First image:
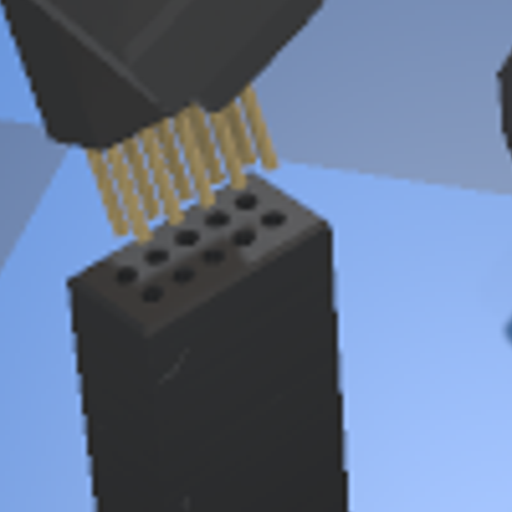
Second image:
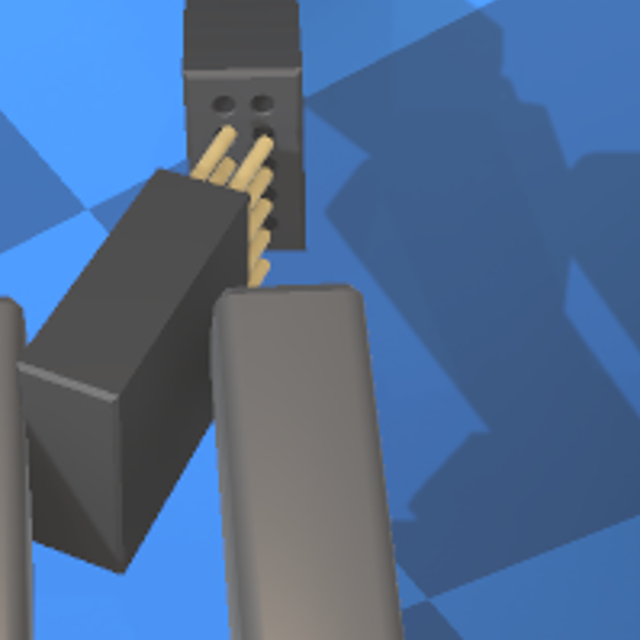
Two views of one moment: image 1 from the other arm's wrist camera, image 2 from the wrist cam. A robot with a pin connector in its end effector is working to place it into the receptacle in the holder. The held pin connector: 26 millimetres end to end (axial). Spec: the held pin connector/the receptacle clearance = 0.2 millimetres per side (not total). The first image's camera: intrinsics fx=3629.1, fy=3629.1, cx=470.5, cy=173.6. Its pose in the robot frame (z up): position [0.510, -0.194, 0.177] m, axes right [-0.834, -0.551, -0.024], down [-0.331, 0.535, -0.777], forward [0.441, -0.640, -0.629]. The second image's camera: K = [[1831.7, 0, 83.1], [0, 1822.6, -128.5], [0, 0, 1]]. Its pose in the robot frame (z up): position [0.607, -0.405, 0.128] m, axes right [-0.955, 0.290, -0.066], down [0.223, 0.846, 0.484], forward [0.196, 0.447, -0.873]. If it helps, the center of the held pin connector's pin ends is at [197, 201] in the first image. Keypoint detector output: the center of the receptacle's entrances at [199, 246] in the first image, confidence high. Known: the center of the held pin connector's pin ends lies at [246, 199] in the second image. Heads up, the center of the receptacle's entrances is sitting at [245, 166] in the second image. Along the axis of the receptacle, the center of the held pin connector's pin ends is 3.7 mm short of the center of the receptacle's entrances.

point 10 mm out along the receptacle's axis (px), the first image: [188, 123]
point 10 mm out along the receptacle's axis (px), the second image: [247, 266]
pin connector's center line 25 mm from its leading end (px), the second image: [74, 464]
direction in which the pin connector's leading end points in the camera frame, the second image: [0.45, -0.45, 0.78]
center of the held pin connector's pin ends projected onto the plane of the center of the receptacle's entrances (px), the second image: [245, 164]
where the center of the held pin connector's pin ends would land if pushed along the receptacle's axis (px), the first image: [201, 245]
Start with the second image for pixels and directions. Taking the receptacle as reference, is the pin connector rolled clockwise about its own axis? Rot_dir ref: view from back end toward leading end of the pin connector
yes
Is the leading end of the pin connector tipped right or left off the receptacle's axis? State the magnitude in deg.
right, 23°
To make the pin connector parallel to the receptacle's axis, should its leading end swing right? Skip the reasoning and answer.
no
